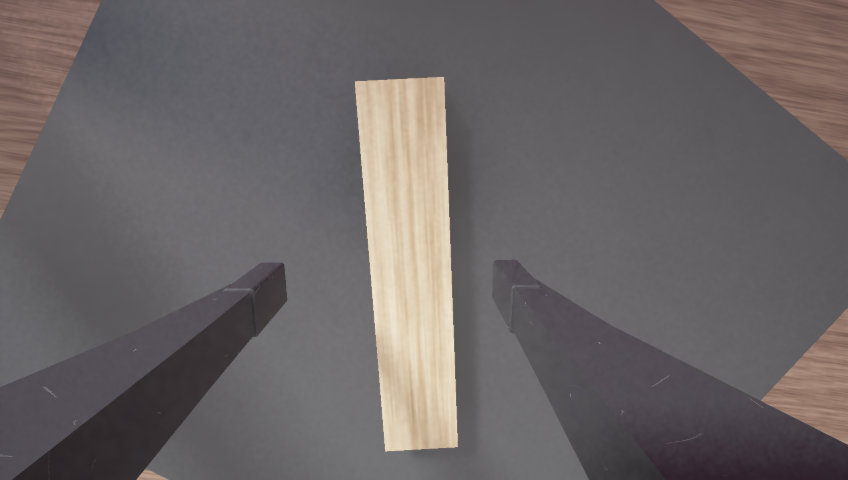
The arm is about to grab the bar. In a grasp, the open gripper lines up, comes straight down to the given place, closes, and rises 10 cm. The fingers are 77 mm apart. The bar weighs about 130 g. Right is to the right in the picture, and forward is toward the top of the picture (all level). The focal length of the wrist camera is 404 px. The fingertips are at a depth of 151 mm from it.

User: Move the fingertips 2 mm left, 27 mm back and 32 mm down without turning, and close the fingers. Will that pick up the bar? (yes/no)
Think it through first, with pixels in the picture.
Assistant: Open fingertips: (307, 315) and (473, 312)
Their height above the table: 47 mm
Way in: clear.
Between the pads: nothing. They close 19 mm short of it.
Answer: no
